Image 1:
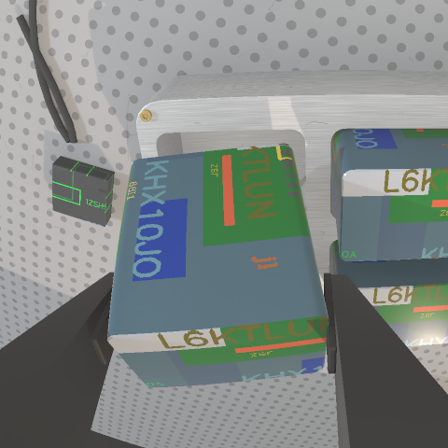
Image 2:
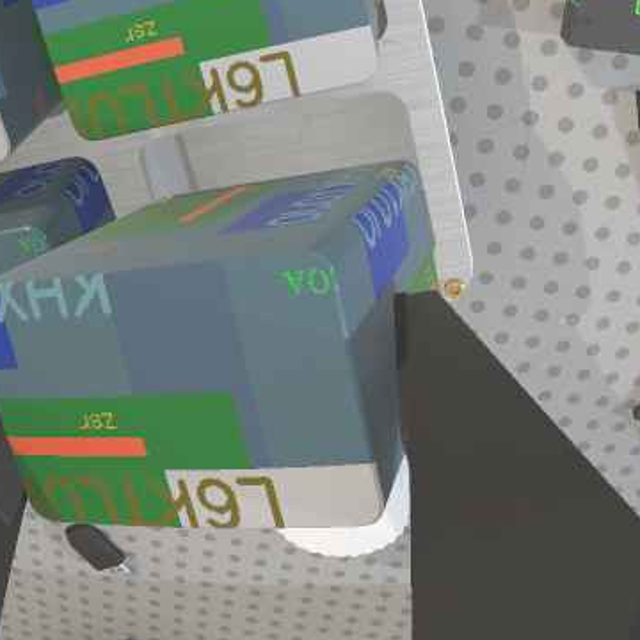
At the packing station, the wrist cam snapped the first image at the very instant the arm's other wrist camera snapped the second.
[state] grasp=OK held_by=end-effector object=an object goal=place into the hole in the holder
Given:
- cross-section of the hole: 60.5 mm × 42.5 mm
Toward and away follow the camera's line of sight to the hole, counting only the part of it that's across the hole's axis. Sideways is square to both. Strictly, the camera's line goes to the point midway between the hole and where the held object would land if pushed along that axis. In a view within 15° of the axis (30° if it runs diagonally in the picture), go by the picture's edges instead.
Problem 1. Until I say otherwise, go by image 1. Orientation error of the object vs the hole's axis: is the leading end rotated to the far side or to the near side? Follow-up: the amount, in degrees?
12° to the near side
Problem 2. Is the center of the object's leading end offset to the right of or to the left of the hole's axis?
left
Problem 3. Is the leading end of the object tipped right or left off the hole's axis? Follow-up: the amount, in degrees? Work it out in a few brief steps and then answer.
Leading end at (217, 190)
50 mm back along its center line: (221, 311)
If it were straight, that would be at (187, 282)
The difference has a component of 41.1 px right
At about 3.52 px/mm, that's 41.1 / 3.52 = 11.7 mm
Its tail end leans asin(11.7 / 50) = 14° that way, so its leading end points left
Answer: 14° left
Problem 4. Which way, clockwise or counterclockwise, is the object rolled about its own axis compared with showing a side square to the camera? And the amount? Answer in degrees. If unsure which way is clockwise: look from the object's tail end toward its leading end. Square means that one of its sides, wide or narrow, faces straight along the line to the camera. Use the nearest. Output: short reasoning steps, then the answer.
Across its leading end, its midline runs from (143, 197) to (292, 181)
Square to the camera, that would run from (142, 191) to (291, 188)
So it's rolled about 7° counterclockwise
Answer: 7° counterclockwise
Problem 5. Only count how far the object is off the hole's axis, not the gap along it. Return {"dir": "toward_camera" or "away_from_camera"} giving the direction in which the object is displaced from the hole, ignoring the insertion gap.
{"dir": "toward_camera"}
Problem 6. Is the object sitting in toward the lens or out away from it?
in
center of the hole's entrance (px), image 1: (232, 178)
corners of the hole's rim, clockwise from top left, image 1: (154, 133), (305, 129), (306, 220), (170, 221)
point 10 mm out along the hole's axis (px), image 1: (228, 191)
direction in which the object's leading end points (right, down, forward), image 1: [-0.16, -0.69, 0.70]
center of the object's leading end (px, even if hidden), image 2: (297, 270)
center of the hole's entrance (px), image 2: (287, 203)
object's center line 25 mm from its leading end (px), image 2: (256, 310)
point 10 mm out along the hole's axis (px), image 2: (283, 224)
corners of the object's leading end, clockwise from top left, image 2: (157, 199), (414, 159), (447, 342), (197, 364)
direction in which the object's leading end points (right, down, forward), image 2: [0.20, -0.14, 0.97]
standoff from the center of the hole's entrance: 19.6 mm
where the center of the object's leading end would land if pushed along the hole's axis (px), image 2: (304, 225)
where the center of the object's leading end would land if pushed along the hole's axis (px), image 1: (225, 165)
